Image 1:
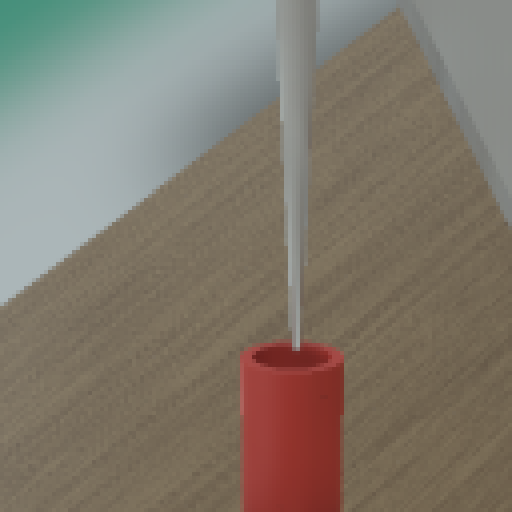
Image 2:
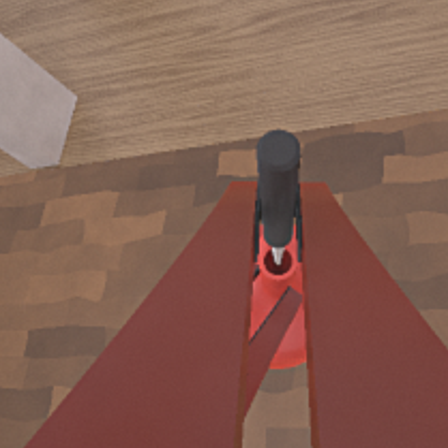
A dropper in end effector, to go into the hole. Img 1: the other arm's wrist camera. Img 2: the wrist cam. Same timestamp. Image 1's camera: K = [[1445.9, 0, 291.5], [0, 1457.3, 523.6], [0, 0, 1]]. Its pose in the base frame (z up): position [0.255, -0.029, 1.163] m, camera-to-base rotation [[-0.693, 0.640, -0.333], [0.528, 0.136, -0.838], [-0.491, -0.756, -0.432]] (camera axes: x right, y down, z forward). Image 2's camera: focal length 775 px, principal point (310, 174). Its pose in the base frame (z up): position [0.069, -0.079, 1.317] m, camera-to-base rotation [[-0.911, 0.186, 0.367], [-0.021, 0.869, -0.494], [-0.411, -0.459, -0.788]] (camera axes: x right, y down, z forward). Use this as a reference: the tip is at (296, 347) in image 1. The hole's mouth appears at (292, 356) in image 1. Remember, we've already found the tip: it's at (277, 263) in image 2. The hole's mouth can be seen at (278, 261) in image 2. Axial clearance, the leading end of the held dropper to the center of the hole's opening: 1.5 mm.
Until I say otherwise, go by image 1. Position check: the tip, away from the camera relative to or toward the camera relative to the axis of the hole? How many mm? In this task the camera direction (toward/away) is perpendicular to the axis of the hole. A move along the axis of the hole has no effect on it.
0.9 mm toward
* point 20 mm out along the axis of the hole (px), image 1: (292, 194)
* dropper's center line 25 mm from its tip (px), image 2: (278, 249)
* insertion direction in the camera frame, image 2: [-0.04, 0.28, 0.96]
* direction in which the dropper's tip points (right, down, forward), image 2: [-0.04, 0.28, 0.96]
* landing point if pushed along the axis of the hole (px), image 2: (277, 264)
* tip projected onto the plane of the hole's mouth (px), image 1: (296, 358)
